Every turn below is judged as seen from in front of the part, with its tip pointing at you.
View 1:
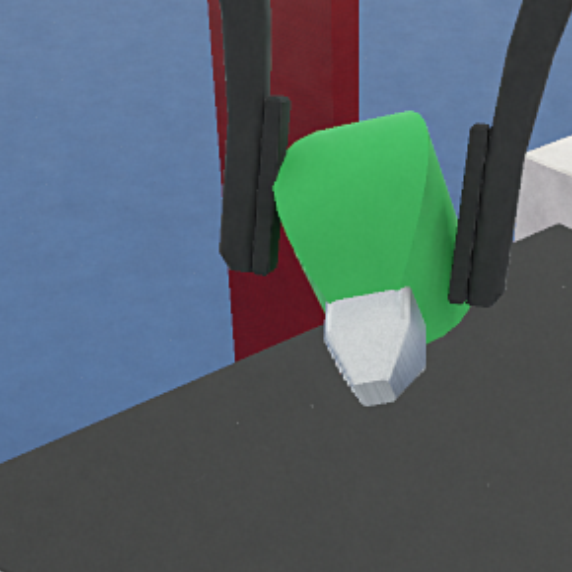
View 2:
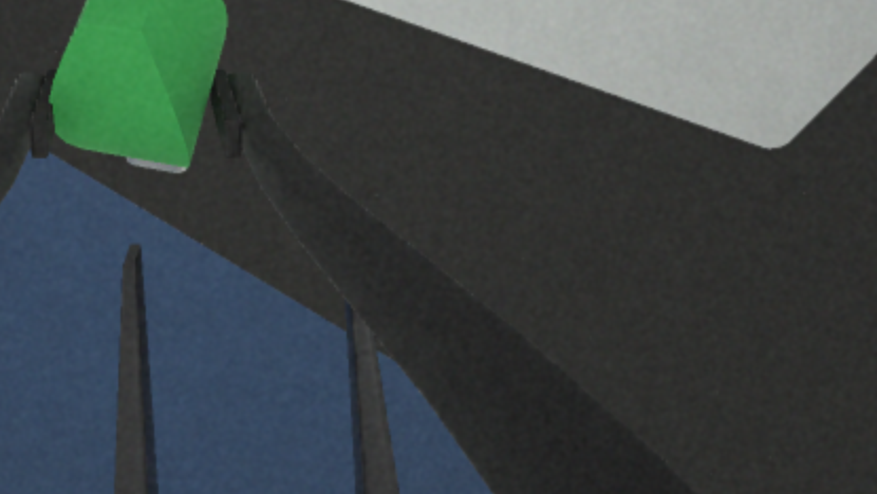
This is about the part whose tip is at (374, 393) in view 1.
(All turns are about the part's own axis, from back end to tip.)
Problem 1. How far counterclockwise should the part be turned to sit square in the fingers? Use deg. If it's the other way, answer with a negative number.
-17

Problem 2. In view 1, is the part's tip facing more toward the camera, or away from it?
Toward

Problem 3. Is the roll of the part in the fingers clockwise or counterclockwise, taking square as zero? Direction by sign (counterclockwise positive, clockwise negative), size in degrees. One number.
17

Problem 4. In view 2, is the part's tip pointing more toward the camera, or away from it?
Away
